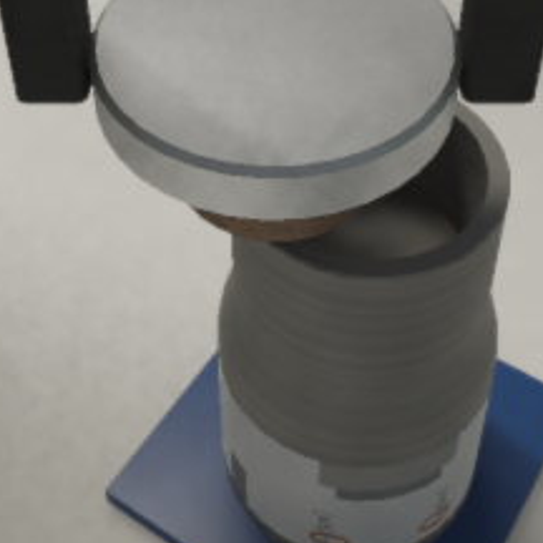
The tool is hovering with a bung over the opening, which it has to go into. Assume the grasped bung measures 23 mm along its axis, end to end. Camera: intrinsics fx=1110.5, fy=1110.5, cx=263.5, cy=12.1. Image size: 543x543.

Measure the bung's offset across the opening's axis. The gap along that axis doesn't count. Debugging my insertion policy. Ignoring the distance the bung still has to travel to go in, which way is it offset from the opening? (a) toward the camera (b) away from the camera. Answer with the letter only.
a
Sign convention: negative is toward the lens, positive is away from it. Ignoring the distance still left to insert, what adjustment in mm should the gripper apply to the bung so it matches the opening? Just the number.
3.2
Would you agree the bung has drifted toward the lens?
Yes
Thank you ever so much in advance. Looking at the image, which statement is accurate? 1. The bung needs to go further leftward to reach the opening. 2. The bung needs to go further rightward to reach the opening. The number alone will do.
2
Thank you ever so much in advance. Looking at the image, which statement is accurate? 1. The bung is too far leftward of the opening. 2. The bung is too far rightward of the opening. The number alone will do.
1
